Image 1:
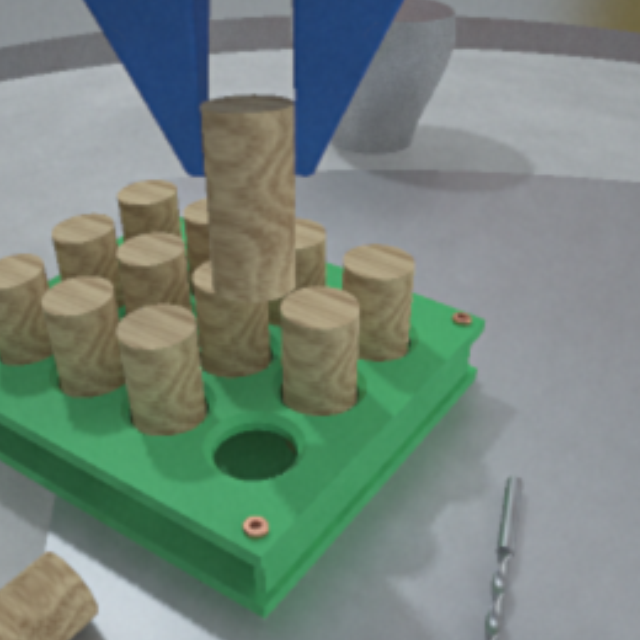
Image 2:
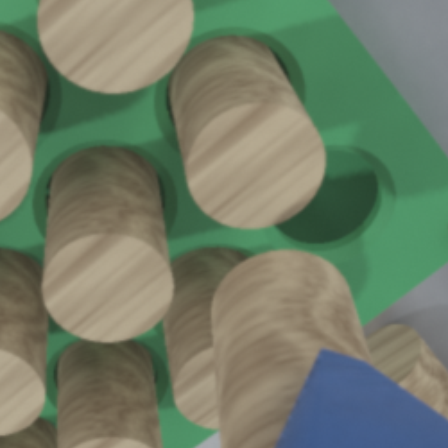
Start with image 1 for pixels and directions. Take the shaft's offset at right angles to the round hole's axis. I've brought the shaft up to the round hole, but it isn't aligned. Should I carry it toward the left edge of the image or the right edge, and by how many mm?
The left edge, 2 mm
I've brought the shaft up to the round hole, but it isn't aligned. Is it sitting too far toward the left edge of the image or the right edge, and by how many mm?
The right edge, 2 mm
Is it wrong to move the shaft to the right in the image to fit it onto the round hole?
Yes
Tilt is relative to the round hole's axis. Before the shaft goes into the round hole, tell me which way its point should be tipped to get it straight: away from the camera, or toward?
Away
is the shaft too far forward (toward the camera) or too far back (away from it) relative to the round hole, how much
too far back, 17 mm
